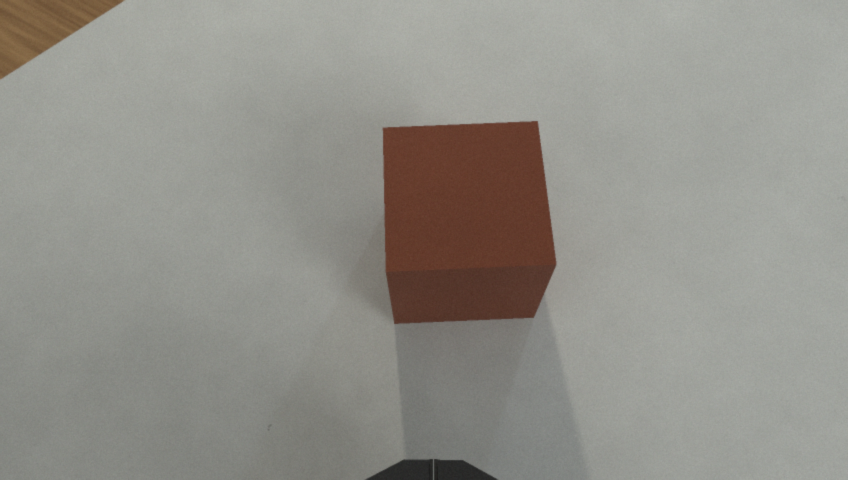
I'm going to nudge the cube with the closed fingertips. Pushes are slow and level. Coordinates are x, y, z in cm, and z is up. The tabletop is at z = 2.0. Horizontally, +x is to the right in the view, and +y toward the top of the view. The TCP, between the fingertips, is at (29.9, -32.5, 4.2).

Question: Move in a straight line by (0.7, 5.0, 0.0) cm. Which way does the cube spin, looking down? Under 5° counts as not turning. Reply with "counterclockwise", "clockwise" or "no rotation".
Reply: no rotation

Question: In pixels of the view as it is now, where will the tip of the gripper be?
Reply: (458, 274)
